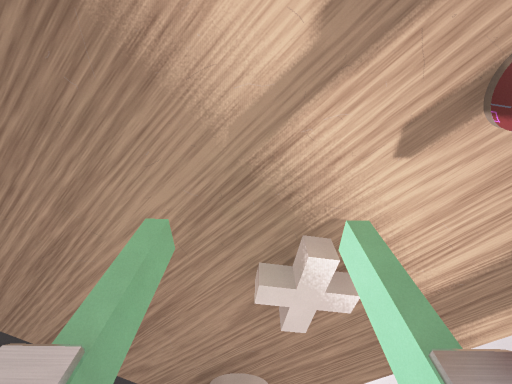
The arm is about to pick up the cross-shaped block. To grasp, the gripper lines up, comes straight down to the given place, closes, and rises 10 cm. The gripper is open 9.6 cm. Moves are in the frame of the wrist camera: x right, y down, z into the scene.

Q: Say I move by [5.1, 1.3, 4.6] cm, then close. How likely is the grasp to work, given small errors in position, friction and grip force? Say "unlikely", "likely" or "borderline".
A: borderline

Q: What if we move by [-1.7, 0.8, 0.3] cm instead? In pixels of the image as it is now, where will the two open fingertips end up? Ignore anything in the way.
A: [147, 245] and [310, 246]

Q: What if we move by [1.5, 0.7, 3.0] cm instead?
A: [210, 234] and [345, 235]

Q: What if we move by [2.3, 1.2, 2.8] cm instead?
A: [220, 242] and [358, 243]
